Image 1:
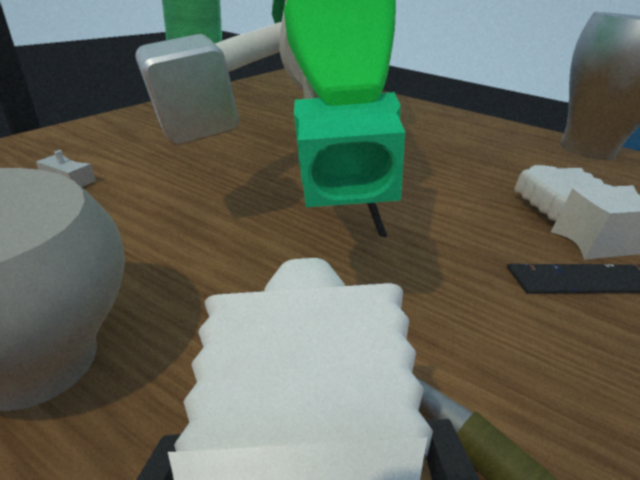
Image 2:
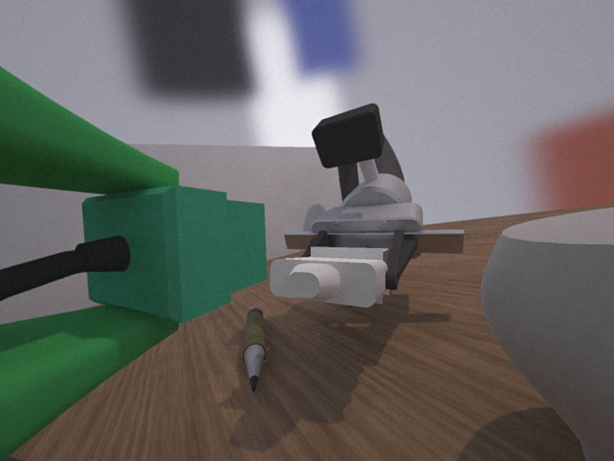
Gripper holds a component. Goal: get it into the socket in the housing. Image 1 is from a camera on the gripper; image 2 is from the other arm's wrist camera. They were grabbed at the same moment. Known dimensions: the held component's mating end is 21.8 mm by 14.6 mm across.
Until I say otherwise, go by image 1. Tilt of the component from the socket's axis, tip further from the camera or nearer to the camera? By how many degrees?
7 degrees nearer
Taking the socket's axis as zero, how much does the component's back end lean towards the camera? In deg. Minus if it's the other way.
-7
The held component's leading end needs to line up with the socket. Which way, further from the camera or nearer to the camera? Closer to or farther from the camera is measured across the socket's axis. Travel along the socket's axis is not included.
Nearer
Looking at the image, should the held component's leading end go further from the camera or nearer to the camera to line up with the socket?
Nearer
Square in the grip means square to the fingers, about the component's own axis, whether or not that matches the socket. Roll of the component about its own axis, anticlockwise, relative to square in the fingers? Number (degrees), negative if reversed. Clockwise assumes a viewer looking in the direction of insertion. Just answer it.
0
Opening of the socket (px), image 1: (352, 172)
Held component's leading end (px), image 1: (305, 269)
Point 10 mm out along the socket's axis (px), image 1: (355, 190)
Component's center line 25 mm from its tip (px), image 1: (305, 351)
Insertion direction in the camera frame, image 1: [-0.03, -0.62, 0.79]
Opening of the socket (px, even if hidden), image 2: (228, 241)
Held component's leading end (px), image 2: (302, 284)
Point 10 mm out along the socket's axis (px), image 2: (249, 239)
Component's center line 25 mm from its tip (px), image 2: (327, 277)
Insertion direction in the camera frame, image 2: [-0.42, 0.05, -0.91]
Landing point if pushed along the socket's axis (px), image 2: (270, 302)
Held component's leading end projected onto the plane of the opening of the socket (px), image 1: (305, 225)
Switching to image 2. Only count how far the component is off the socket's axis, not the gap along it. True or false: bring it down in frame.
False
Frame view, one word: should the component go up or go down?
up
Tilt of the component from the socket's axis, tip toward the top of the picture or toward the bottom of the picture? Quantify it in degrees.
7 degrees up
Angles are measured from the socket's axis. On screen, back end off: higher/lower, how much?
Lower, 7°
